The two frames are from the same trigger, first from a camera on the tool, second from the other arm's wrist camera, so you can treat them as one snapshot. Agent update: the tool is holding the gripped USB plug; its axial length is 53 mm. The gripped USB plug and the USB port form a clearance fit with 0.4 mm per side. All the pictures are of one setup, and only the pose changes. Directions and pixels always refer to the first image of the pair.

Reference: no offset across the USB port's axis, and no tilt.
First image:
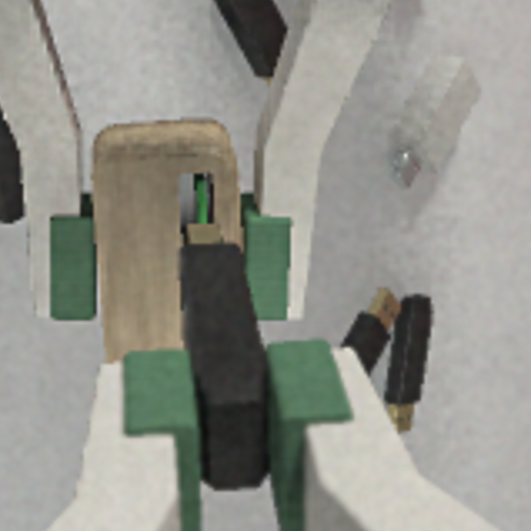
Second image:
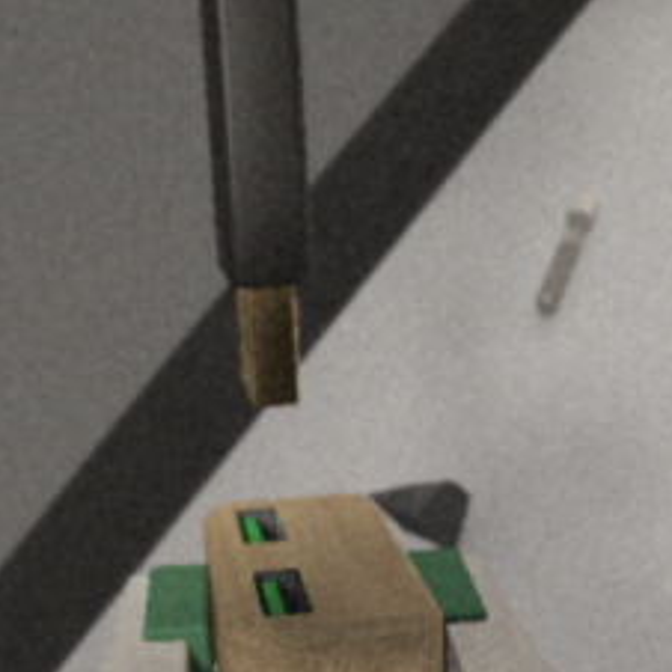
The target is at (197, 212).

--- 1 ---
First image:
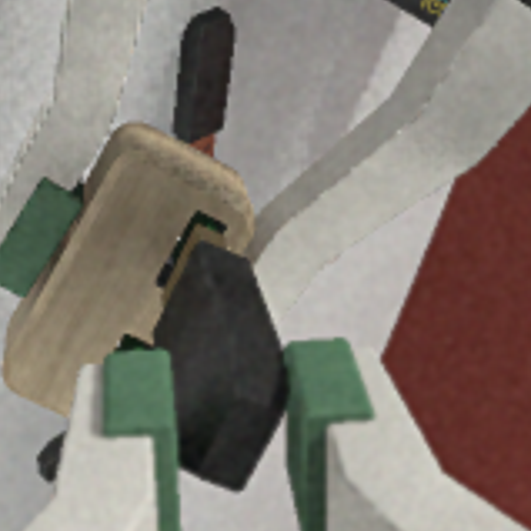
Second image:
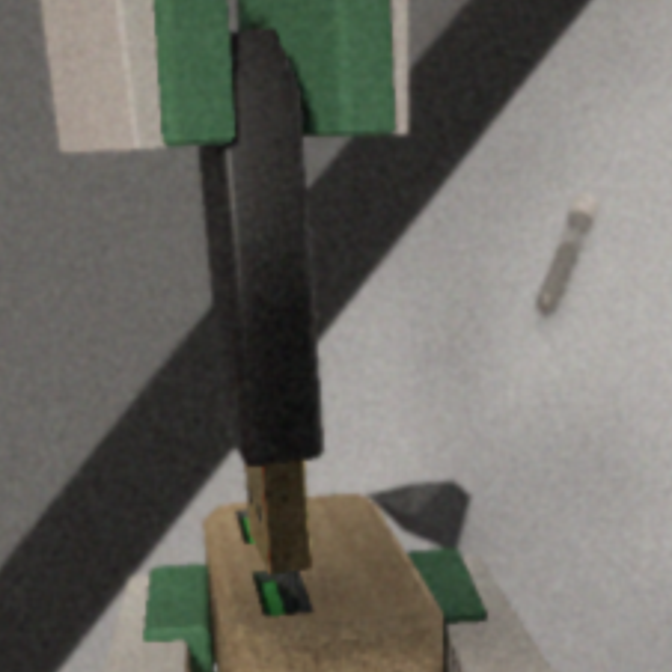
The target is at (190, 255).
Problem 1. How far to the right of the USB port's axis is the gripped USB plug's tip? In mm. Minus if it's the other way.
0
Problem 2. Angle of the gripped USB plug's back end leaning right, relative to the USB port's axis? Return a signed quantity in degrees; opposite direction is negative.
2
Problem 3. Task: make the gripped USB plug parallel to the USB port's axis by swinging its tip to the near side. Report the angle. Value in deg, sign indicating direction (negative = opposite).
0
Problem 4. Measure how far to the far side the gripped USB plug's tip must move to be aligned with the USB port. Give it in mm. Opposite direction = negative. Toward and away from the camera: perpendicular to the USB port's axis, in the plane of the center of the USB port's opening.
0
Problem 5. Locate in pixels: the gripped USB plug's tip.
(192, 266)
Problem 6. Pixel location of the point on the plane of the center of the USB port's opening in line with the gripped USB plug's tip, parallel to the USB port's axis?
(190, 255)

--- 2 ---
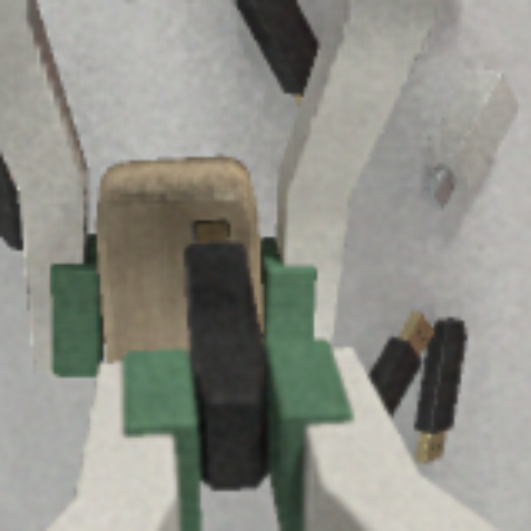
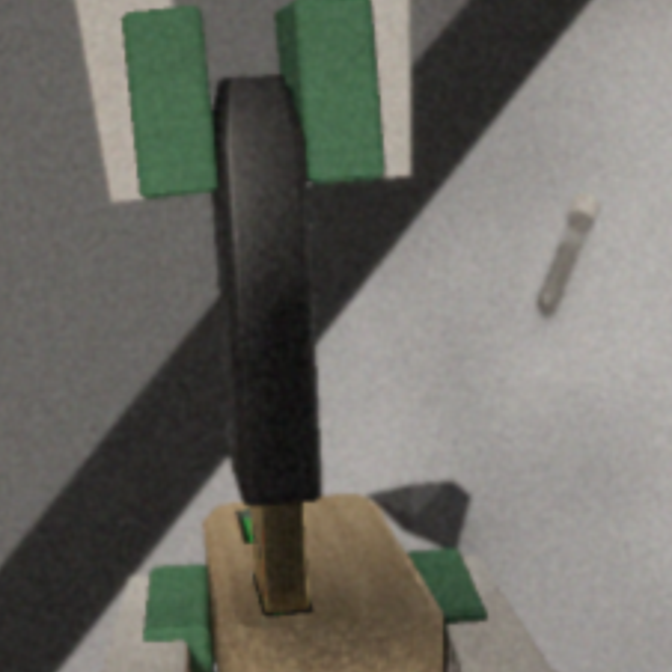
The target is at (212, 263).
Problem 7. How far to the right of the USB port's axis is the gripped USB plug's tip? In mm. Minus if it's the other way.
0
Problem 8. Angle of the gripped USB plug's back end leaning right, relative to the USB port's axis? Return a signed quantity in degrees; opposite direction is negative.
0
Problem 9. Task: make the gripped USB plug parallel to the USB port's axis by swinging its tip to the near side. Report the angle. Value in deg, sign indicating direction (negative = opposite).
0
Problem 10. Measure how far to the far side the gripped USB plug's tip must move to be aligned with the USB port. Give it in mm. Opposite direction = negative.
0
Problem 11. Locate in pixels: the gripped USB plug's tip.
(213, 262)
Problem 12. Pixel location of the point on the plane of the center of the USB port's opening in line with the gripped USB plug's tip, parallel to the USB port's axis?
(213, 262)

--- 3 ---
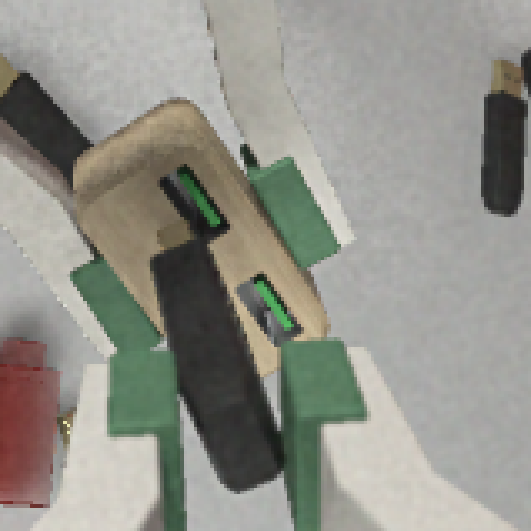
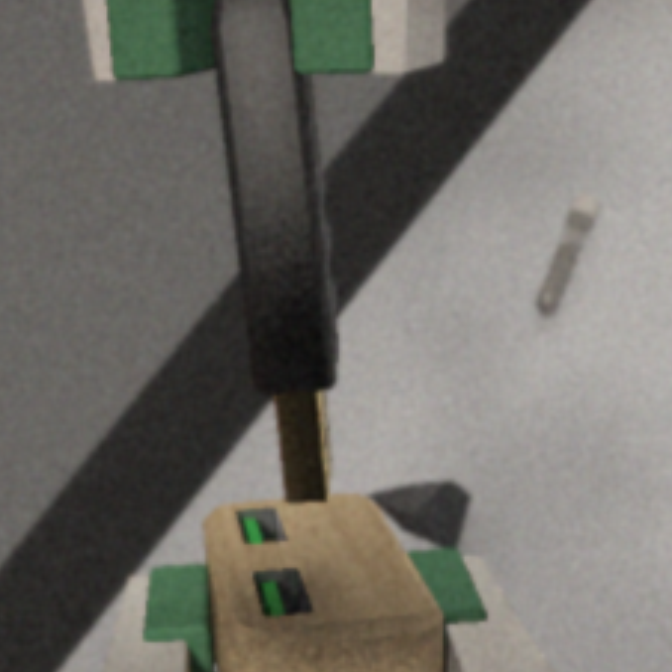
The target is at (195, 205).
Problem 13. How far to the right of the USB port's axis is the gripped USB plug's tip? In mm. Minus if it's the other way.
-3
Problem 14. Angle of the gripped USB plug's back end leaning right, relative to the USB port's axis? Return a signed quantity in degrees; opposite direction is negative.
2
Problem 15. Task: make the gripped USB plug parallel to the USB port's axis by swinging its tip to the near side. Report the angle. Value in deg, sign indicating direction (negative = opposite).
4
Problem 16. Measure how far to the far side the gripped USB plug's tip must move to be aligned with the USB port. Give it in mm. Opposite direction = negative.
-3
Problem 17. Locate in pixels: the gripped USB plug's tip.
(186, 261)
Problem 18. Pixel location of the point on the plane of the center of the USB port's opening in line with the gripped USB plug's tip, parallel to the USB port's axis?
(179, 227)

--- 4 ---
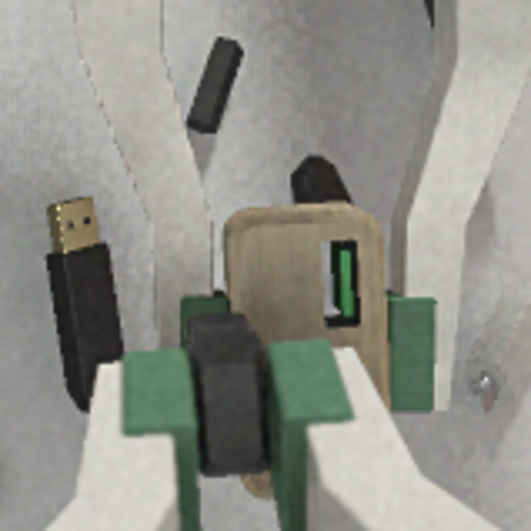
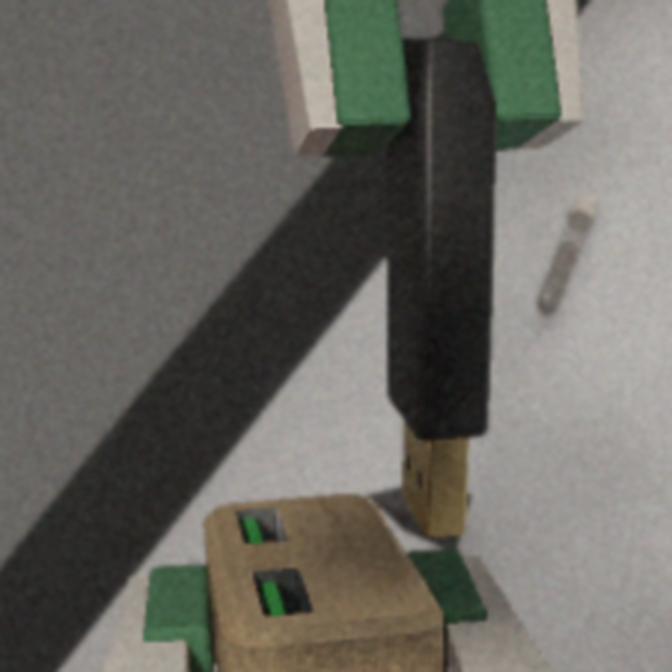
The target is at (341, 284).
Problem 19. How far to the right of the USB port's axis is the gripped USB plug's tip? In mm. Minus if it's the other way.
-18
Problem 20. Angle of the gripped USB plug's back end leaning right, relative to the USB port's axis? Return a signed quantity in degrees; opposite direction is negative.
-2
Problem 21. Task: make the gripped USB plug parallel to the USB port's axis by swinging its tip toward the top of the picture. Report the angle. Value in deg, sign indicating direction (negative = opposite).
5
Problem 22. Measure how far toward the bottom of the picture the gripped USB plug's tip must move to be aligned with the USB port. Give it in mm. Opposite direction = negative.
-11
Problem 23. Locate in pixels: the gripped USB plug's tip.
(217, 361)
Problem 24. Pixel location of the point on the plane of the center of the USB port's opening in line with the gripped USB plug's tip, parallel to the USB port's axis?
(216, 356)

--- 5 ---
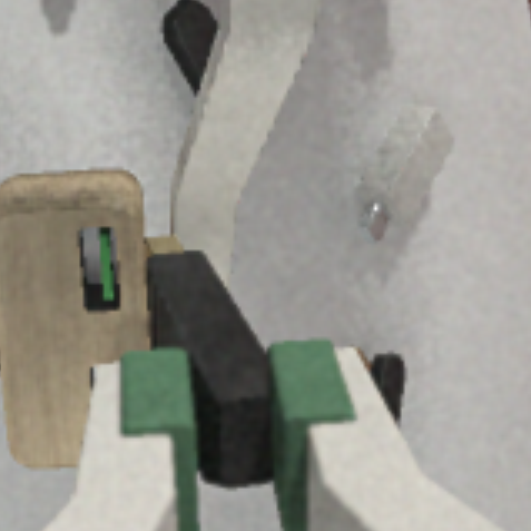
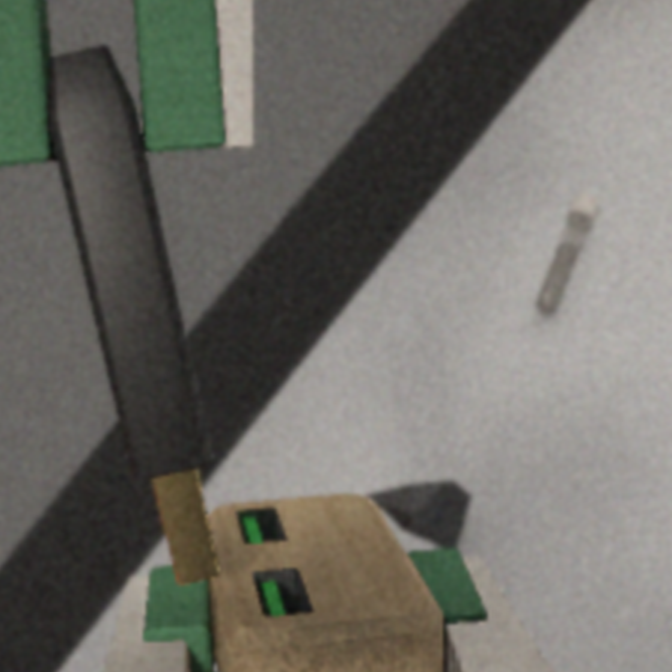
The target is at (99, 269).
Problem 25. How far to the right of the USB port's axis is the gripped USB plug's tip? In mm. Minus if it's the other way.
9
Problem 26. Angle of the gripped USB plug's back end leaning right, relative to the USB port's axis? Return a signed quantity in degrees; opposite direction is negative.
8
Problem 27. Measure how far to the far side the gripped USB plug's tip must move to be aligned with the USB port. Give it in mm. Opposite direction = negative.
0
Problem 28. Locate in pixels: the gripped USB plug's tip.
(162, 276)
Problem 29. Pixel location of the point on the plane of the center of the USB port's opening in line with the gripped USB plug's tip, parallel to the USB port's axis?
(161, 266)
